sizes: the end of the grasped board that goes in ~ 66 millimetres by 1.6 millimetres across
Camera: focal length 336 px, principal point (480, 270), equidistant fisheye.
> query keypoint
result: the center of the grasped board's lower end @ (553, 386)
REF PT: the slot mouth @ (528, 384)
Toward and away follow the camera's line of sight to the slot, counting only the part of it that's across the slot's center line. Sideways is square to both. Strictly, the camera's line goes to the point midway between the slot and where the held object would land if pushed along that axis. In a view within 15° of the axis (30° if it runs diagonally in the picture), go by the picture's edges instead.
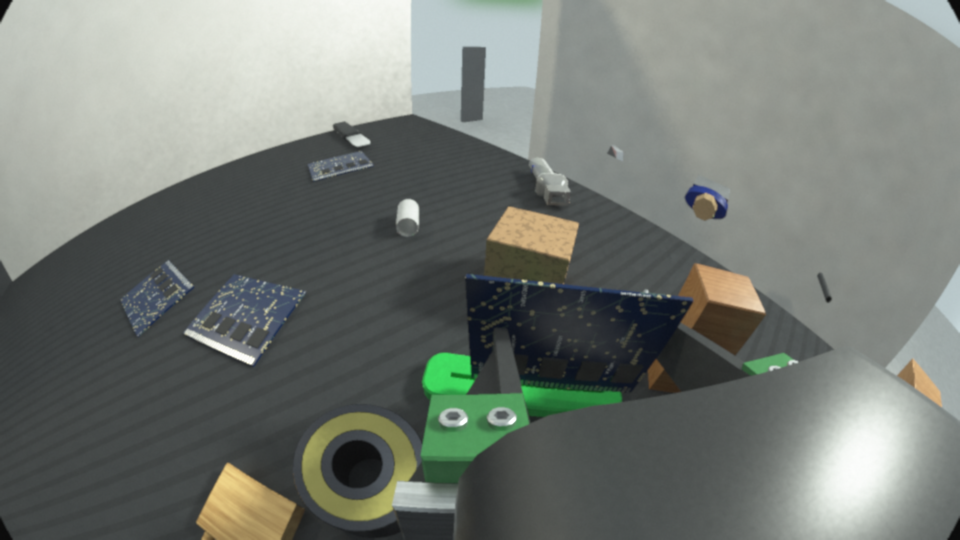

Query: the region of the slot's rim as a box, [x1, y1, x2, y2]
[451, 372, 602, 392]
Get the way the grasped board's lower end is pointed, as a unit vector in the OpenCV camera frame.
[0.01, 0.73, 0.69]
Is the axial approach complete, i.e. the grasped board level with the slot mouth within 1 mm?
no
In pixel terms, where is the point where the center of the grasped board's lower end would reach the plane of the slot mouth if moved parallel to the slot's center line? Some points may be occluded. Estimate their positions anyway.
(549, 395)
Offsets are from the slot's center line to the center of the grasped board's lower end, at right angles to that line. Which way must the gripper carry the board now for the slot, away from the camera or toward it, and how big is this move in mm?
Away from the camera, 1.9 mm.
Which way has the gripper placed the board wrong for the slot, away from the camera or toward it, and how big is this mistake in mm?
Toward the camera, 1.9 mm.
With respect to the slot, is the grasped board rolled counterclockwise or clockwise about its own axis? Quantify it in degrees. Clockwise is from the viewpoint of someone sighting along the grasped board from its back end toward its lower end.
clockwise, 1.3 degrees
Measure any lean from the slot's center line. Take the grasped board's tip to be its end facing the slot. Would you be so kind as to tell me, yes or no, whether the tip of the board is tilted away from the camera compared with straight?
Yes
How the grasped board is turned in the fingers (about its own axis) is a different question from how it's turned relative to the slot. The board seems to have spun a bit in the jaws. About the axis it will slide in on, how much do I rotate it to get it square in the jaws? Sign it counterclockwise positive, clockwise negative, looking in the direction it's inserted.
10.3°
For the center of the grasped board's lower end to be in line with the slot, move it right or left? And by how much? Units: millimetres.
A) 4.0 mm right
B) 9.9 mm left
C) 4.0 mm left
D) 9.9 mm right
B
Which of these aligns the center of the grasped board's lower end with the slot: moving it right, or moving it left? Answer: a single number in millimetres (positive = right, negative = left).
-9.9
